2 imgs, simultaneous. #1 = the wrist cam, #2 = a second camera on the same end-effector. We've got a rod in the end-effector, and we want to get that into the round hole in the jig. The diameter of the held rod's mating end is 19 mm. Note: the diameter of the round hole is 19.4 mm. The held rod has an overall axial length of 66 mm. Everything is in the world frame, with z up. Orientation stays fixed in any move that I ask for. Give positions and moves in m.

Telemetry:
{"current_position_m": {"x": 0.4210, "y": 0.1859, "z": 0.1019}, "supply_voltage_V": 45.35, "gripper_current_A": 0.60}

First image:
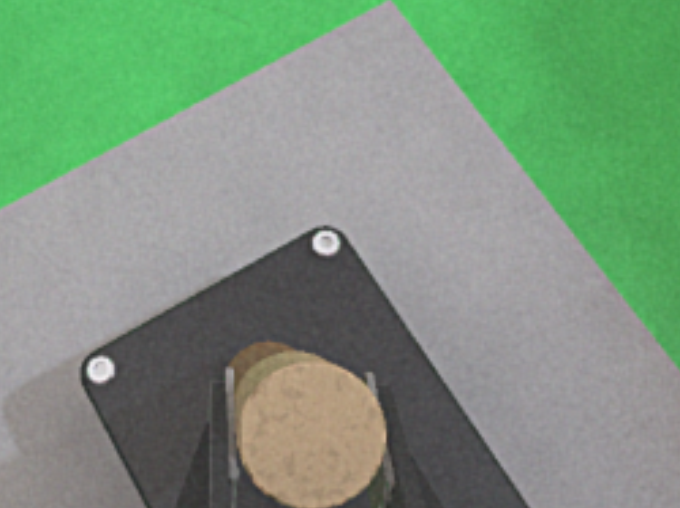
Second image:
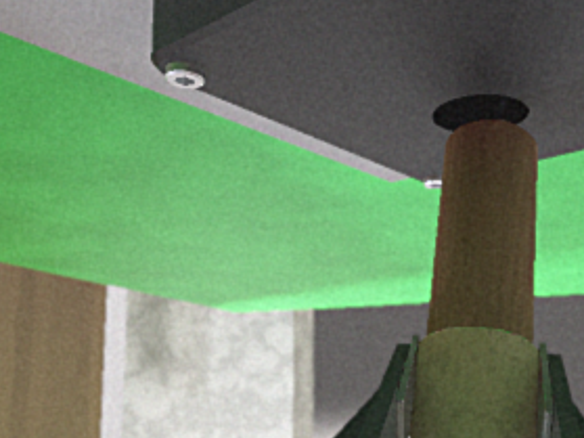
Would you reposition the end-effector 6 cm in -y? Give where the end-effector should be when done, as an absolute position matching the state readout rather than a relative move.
{"x": 0.4210, "y": 0.1259, "z": 0.1019}
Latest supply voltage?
45.35 V
